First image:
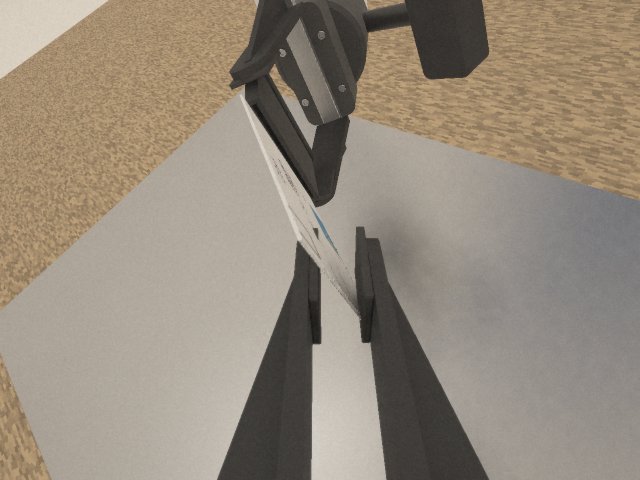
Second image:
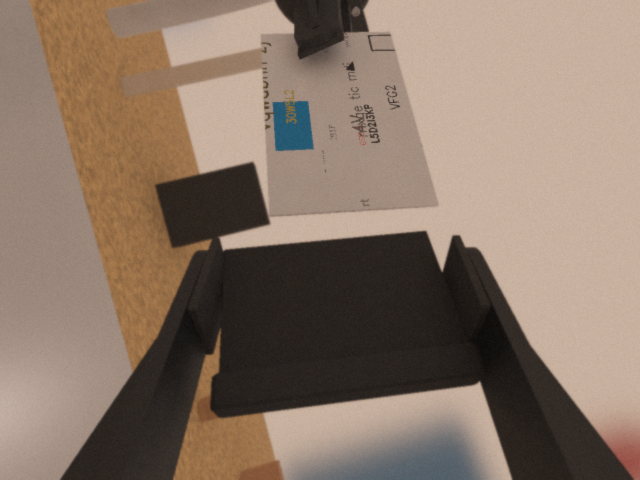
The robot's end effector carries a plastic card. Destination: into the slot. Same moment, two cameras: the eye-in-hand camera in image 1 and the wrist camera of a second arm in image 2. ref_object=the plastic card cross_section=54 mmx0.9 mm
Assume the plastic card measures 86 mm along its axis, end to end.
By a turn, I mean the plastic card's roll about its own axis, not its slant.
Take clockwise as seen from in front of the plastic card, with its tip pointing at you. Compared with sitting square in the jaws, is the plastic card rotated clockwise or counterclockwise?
Clockwise
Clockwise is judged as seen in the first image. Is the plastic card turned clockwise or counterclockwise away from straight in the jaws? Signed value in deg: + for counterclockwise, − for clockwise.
25
